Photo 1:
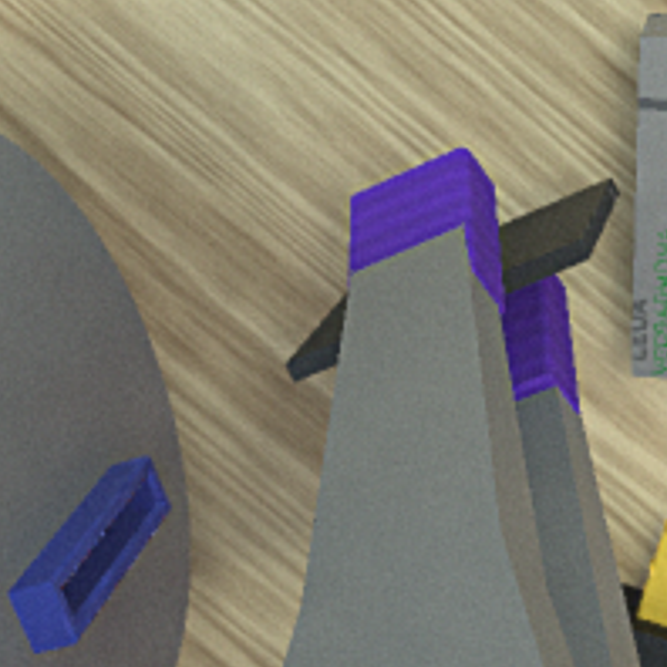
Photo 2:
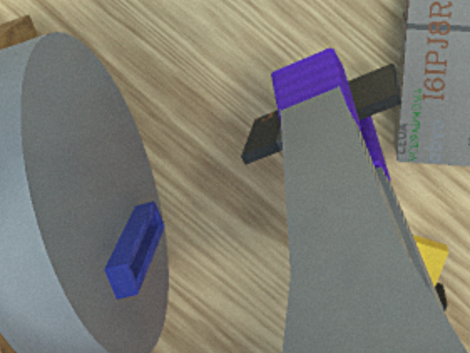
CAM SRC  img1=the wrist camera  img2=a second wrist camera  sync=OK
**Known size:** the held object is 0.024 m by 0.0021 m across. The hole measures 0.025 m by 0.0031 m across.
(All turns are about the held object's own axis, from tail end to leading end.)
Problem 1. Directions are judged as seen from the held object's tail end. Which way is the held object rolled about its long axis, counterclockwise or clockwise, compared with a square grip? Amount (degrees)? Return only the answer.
Clockwise, 28.2°

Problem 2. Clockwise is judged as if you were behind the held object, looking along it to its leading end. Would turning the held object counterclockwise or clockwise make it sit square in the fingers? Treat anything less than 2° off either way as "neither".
Counterclockwise

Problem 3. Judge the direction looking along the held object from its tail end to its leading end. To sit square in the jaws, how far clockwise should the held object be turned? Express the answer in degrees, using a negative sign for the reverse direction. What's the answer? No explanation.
-28.2

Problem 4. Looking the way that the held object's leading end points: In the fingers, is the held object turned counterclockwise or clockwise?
Clockwise
